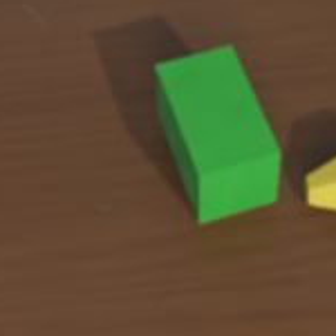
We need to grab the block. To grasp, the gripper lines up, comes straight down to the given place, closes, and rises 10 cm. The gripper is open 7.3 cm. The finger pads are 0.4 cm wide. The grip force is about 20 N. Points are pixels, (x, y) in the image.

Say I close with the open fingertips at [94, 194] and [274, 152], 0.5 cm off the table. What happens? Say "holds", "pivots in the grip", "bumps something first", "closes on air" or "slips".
holds
